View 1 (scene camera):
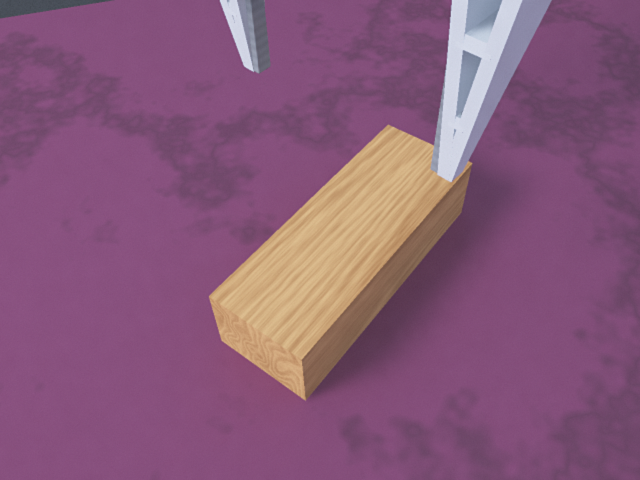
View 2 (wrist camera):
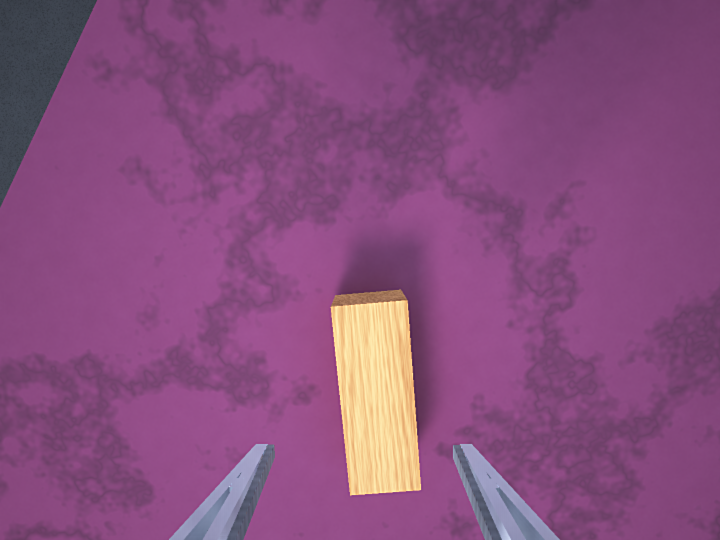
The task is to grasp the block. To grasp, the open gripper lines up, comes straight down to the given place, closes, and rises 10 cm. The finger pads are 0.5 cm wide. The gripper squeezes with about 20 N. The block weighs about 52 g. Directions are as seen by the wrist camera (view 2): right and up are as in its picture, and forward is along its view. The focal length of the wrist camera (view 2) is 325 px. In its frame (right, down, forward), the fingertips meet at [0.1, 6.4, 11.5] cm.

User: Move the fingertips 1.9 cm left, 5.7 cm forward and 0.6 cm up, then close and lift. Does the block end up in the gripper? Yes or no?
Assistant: No

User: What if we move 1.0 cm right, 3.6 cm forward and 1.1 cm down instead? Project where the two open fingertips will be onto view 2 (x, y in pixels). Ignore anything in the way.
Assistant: [316, 430] and [452, 430]
